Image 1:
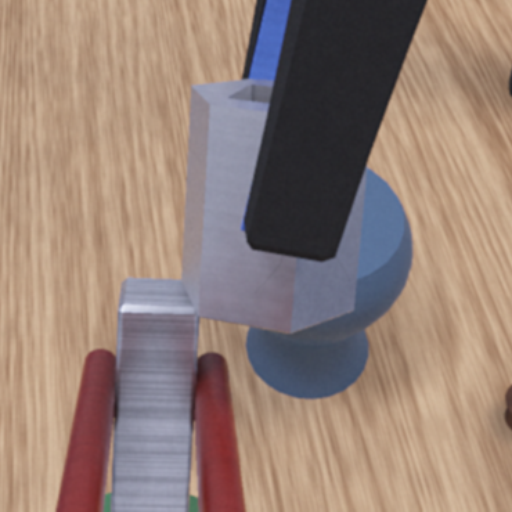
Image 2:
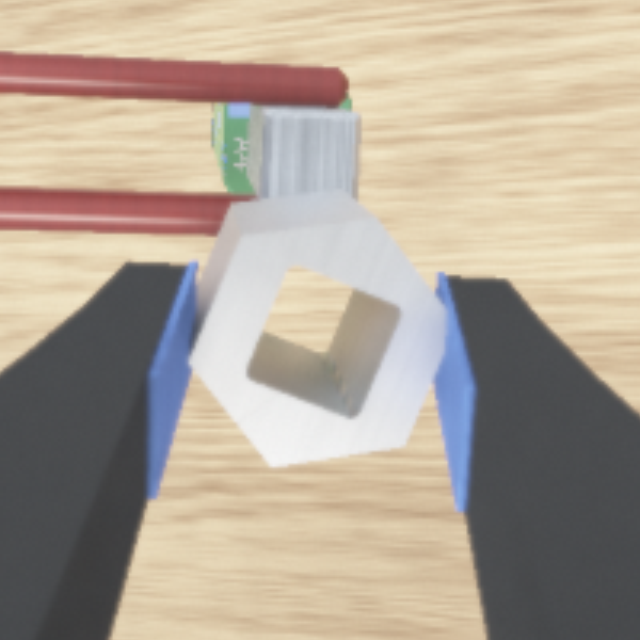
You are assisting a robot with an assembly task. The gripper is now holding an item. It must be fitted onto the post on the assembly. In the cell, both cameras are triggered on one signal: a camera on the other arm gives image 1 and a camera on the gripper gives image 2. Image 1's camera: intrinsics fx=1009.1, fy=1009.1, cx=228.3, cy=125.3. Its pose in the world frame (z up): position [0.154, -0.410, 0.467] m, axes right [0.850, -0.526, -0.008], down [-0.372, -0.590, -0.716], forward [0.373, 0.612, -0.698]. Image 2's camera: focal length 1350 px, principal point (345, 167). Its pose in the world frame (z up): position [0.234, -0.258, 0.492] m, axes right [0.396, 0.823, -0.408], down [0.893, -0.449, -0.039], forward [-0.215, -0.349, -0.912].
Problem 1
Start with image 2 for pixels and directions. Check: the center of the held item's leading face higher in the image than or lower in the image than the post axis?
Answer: Lower

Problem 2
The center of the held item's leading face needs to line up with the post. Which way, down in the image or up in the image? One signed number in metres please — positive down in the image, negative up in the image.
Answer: -0.0167

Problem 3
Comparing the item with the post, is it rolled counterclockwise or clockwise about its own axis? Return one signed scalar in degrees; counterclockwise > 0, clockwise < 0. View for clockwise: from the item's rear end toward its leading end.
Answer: -20

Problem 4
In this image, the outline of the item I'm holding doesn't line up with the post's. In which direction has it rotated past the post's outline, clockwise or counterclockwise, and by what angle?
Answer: Clockwise, 20°.

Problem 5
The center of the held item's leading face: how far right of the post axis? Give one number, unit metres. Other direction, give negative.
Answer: -0.0017

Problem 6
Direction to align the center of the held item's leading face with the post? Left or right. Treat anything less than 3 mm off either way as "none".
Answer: none
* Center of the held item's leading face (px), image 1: (265, 296)
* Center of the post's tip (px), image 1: (159, 291)
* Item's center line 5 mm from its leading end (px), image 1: (267, 267)
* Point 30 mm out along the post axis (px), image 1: (168, 107)
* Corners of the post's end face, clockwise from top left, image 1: (127, 277), (193, 279), (194, 306), (124, 303)
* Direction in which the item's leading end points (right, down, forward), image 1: [-0.06, 0.97, 0.23]
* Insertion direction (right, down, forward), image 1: [-0.06, 0.97, 0.23]
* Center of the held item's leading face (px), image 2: (298, 290)
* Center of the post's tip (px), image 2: (311, 160)
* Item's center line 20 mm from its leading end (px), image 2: (312, 319)
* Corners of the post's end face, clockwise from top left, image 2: (271, 116), (355, 120), (351, 203), (267, 200)
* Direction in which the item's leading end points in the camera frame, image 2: [-0.12, -0.08, 0.99]
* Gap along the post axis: 0.0002 m
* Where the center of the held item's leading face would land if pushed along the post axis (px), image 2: (298, 290)
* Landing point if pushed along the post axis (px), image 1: (265, 297)
